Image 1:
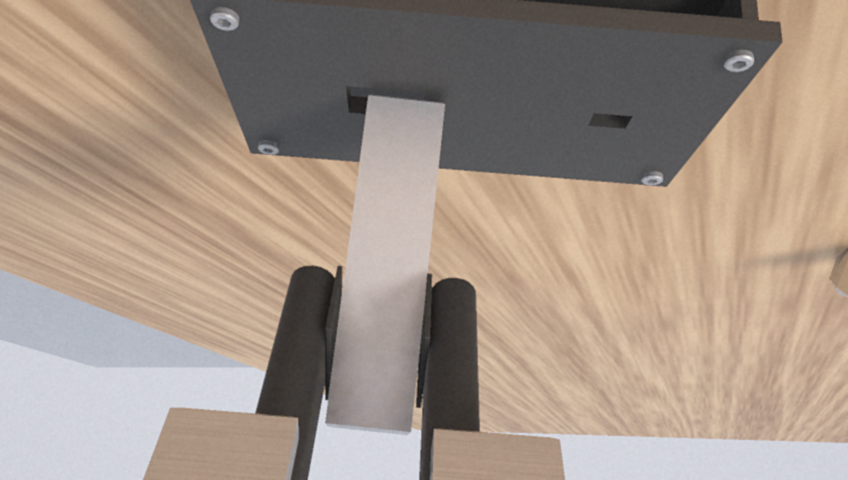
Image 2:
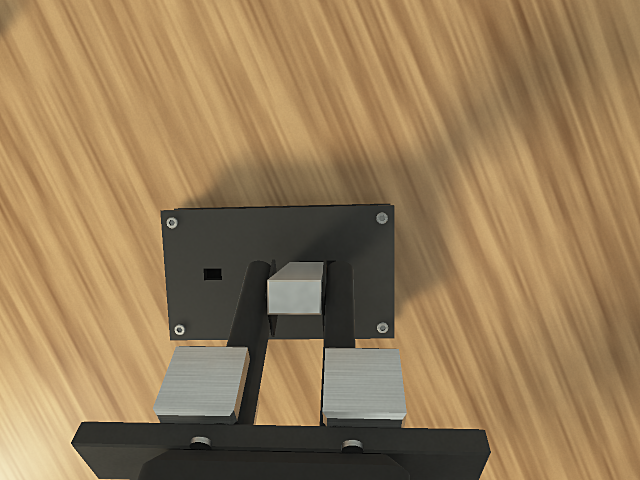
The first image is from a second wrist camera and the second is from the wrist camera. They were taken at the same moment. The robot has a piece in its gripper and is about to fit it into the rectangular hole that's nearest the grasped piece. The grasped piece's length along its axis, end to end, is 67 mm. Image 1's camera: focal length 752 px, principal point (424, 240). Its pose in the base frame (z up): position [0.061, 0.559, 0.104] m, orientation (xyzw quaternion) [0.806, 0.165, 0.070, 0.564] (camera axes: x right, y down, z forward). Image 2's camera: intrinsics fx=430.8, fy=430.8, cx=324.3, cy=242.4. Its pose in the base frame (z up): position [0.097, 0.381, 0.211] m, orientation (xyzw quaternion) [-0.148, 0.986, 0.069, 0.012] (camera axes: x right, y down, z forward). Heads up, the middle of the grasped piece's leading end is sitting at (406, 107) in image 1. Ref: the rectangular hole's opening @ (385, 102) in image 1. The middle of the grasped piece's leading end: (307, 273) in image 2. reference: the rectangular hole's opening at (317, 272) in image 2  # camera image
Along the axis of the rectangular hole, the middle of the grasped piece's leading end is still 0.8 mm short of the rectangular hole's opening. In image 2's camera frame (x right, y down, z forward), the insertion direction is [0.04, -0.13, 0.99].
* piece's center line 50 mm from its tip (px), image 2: (298, 289)
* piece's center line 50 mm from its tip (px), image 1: (379, 340)
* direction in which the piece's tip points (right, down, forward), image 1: [0.10, -0.96, 0.26]
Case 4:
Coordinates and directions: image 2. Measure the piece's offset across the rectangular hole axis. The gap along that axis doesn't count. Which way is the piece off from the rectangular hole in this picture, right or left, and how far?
Left, 4.5 mm
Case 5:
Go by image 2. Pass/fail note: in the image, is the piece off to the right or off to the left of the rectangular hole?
Off to the left
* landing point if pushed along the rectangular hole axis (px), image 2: (307, 272)
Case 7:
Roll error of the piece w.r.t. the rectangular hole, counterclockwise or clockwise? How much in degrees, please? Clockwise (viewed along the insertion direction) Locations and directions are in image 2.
clockwise, 1.1 degrees
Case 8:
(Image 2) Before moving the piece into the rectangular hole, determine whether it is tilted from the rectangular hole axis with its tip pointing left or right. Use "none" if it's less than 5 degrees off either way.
none
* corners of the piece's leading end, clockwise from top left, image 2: (291, 263), (324, 263), (324, 283), (291, 283)
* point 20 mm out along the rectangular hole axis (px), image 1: (376, 187)
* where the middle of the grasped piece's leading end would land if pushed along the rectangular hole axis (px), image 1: (406, 104)
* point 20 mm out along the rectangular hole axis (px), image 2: (315, 282)
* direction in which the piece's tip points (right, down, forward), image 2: [0.02, -0.04, 1.00]
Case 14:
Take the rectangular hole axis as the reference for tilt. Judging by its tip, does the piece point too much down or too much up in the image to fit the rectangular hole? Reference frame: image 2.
down
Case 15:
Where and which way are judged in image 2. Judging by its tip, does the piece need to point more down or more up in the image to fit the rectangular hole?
up
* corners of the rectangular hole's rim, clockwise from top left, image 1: (345, 86), (425, 92), (423, 118), (348, 112)
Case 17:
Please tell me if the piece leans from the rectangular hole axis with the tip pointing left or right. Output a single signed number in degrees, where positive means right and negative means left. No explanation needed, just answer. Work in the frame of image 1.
+1.2
